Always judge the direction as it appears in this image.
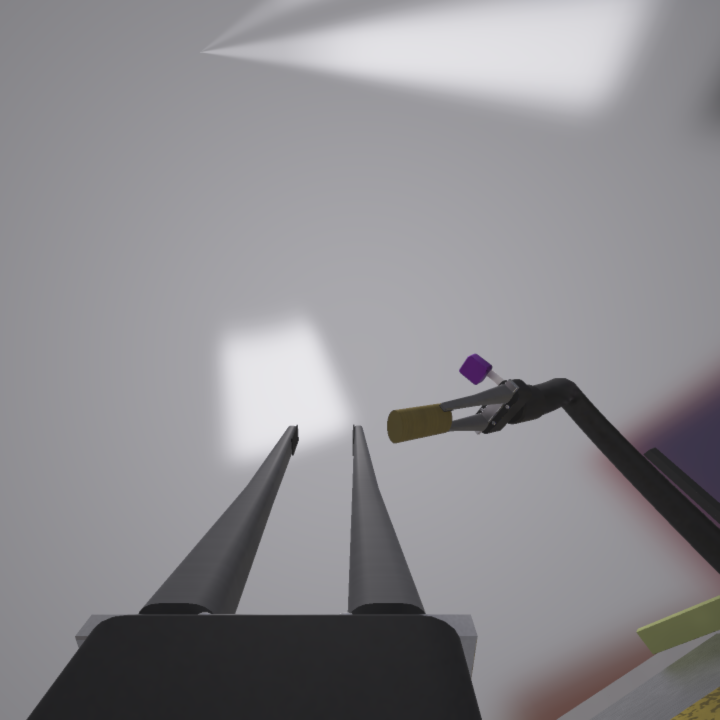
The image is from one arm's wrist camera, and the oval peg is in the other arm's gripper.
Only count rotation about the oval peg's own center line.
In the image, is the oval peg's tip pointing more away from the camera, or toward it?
toward

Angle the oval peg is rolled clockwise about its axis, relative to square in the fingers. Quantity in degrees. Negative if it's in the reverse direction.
-26.4
